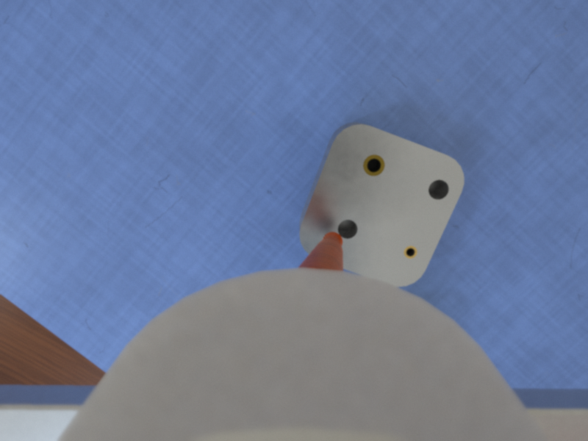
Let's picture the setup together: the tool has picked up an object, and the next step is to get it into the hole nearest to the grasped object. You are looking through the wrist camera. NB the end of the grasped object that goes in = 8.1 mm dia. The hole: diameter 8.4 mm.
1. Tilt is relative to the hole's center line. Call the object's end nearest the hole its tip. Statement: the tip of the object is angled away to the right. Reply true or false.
true

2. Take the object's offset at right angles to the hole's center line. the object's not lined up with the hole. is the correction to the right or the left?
to the right

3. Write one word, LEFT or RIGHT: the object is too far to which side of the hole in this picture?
LEFT
